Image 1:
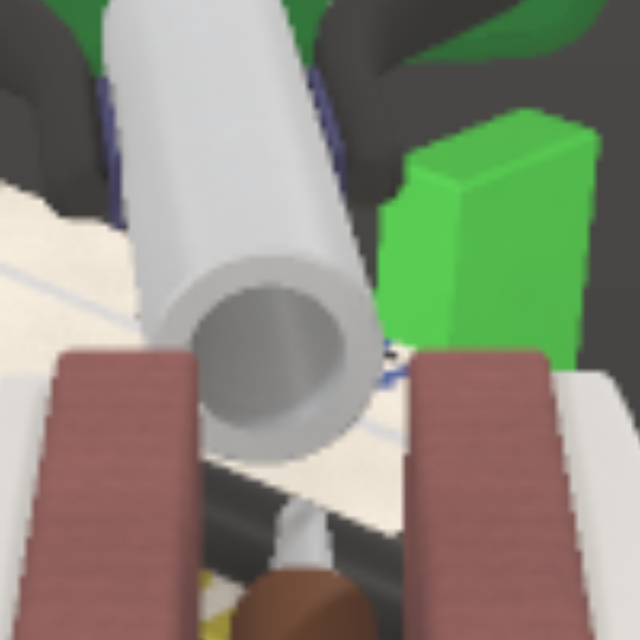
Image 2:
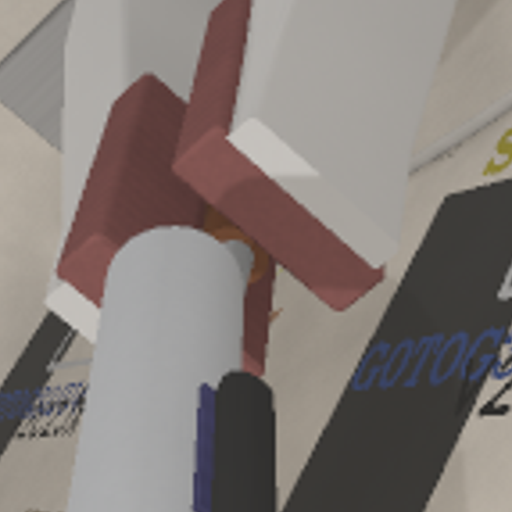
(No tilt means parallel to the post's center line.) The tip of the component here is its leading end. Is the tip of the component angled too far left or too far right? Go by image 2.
Too far left
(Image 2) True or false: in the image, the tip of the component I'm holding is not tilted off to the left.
False
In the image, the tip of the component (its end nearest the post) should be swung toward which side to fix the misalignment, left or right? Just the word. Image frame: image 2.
right
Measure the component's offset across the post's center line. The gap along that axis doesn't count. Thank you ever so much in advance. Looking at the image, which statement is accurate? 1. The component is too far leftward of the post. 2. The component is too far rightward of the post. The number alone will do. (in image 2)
1
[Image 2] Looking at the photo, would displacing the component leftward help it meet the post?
No
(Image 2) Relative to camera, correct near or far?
Far
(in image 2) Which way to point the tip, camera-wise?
Toward the camera.
